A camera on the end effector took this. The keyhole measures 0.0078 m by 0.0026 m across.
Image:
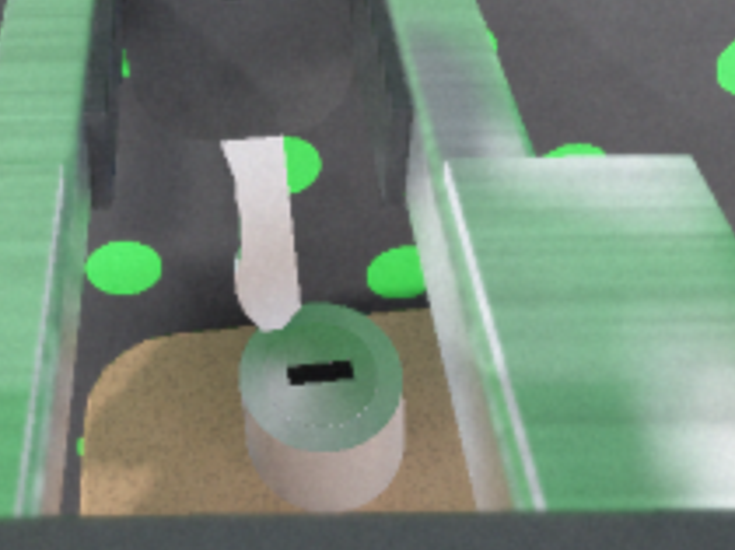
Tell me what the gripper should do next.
Swing the held key's rear end 8° closer to the camera, pivoting on its tip. Roll it 2° counterclockwise, as seen from its rear end. Move the held key 5 mm right and 4 mm closer to the camera. Then guide it straight in.
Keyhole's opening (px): (320, 372)
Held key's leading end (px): (271, 322)
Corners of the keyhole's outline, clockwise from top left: (286, 366), (351, 359), (355, 379), (288, 386)
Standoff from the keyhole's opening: 4 mm
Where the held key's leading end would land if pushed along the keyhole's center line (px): (273, 346)
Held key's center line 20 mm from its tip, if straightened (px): (259, 203)
